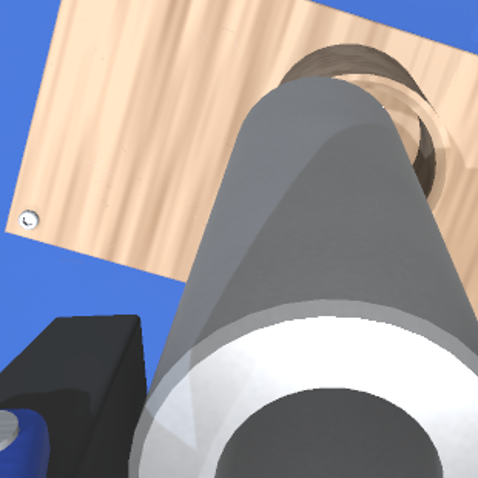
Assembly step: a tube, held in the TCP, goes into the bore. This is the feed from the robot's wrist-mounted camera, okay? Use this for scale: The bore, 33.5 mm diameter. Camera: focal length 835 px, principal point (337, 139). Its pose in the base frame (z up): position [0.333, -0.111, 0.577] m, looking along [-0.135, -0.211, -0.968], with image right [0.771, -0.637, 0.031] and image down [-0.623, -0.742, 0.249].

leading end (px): (318, 158)
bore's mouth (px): (356, 169)
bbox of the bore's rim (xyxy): [276, 90, 437, 244]
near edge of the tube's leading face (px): (308, 77)
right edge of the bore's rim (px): (437, 159)
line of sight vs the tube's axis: 16°
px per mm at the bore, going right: 4.8
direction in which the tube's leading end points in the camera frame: [-0.03, -0.25, 0.97]
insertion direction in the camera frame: [-0.03, -0.25, 0.97]
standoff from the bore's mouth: 11.3 mm
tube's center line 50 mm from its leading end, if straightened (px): (322, 260)
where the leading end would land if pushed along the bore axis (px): (317, 143)
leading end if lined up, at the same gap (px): (359, 185)
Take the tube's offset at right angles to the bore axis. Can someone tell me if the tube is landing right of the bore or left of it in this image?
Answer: It's landing left of it.
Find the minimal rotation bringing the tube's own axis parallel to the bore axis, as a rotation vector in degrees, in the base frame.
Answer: [0, 0, 0]
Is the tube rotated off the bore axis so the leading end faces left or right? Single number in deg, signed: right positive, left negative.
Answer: 0
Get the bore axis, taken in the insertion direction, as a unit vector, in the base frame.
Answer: [0.00, 0.00, -1.00]
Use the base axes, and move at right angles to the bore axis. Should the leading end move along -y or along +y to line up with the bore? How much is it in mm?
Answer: -y, 9.3 mm
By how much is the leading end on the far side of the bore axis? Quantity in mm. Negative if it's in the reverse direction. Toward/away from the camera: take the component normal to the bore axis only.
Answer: -6.3
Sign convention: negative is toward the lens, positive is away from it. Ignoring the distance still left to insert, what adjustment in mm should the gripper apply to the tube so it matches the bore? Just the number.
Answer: 6.3
